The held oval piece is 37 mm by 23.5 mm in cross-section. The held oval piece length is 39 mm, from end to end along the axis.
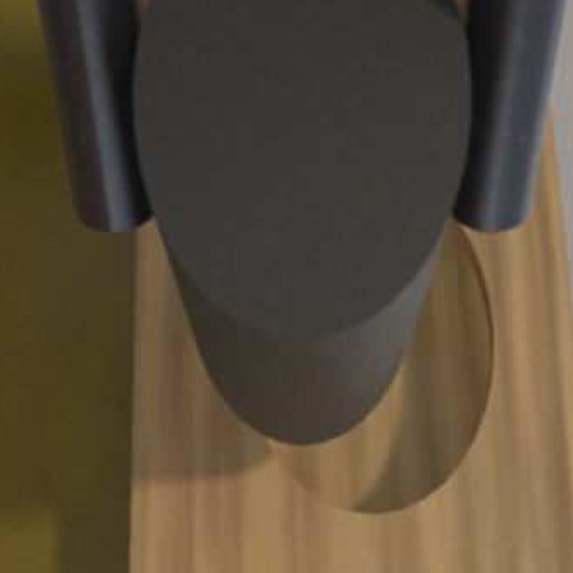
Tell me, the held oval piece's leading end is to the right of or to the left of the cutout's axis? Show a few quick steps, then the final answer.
Leading end at (302, 263), cutout at (366, 327)
Gap along the axis ≈ 16.9 mm
Pushed straight in, it lands at (302, 319)
Its miss has a component of 64.2 px to the left
Scale that way ≈ 8.86 px/mm
Offset = 64.2 / 8.86 = 7.2 mm
Final answer: left
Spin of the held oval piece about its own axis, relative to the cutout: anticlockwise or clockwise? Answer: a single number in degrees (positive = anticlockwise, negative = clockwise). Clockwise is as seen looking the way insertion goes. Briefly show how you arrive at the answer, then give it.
Across its leading end, its midline runs from (186, 263) to (418, 263)
Matched to the cutout, that would run from (186, 266) to (418, 260)
So it's rolled about 2° clockwise
Final answer: -2
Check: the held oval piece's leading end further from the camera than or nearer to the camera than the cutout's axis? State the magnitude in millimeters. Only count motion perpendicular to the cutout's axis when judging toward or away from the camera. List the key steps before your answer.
Leading end at (302, 263), cutout at (366, 327)
Gap along the axis ≈ 16.9 mm
Pushed straight in, it lands at (302, 319)
Its miss has a component of 3.7 px further from the camera
Scale that way ≈ 8.36 px/mm
Offset = 3.7 / 8.36 = 0.4 mm
Final answer: 0.4 mm further
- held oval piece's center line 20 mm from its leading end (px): (302, 187)
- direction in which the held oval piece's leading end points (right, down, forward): [0.00, 0.29, 0.96]
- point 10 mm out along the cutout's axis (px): (370, 296)
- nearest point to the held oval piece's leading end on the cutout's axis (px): (374, 272)
